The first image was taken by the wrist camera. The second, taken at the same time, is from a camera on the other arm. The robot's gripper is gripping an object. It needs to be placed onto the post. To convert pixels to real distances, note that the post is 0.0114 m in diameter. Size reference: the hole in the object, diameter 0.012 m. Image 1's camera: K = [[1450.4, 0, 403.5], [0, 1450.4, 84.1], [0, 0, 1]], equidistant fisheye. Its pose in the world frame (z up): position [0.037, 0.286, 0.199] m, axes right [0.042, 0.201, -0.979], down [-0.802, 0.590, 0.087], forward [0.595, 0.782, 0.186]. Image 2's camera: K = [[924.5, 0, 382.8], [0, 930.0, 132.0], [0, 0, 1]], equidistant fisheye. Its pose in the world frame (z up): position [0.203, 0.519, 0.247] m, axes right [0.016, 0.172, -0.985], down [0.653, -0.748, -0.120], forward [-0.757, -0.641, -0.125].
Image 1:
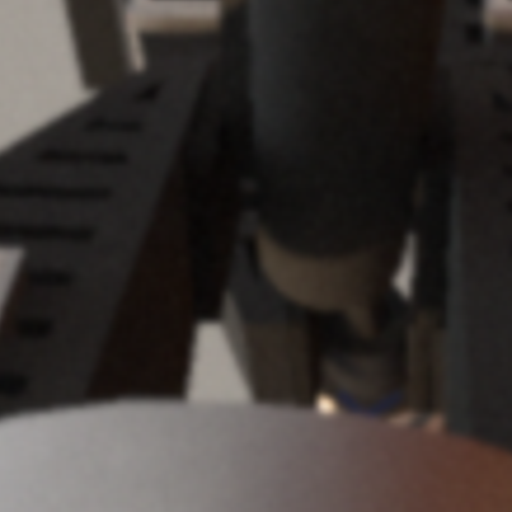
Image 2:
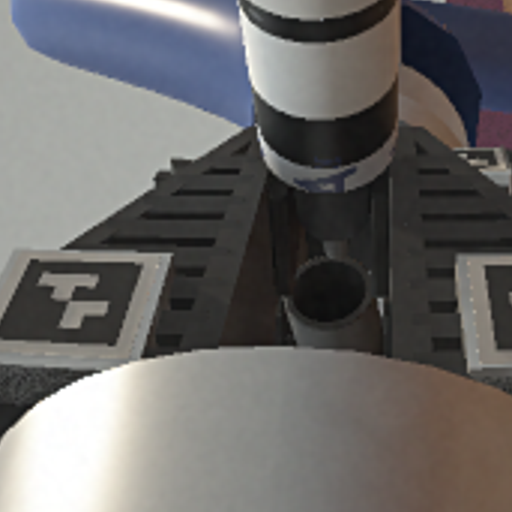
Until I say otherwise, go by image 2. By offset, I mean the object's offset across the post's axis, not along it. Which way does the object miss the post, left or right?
left
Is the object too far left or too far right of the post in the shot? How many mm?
Left, 1.8 mm
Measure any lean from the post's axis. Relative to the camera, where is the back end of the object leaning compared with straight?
Toward the camera
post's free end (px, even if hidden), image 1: (358, 284)
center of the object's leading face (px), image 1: (333, 243)
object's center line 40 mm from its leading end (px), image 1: (346, 7)
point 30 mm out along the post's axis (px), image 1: (337, 170)
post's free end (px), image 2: (337, 250)
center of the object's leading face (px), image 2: (328, 290)
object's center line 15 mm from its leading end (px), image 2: (341, 341)
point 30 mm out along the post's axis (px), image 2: (344, 342)
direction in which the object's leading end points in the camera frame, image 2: [-0.10, -0.71, -0.70]
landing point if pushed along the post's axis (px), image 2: (325, 251)
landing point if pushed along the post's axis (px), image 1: (341, 282)
